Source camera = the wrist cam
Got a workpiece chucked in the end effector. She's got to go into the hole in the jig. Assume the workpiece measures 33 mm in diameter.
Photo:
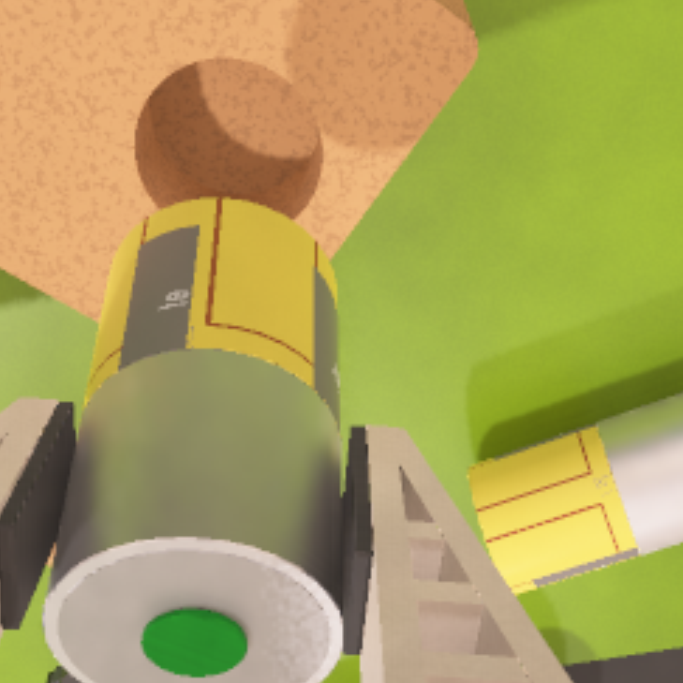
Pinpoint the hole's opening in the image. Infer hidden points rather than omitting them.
(228, 154)
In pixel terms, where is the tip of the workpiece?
(223, 296)
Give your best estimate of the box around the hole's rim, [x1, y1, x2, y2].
[134, 58, 322, 242]
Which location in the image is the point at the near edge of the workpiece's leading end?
(240, 198)
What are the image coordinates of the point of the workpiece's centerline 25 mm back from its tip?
(213, 414)
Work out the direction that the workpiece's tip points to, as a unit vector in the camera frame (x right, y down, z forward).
[-0.01, -0.74, 0.67]
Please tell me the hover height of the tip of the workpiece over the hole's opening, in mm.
54
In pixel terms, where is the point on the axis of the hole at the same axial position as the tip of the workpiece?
(204, 294)
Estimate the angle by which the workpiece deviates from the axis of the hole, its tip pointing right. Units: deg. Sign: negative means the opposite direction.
-2
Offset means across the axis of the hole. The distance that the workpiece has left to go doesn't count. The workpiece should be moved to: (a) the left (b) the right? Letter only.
a
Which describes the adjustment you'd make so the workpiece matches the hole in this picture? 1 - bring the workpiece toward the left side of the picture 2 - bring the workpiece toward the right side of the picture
1
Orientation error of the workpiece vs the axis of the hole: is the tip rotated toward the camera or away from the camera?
toward
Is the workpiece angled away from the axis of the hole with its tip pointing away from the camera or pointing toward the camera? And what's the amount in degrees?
9° toward
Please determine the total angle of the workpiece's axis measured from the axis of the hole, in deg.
10
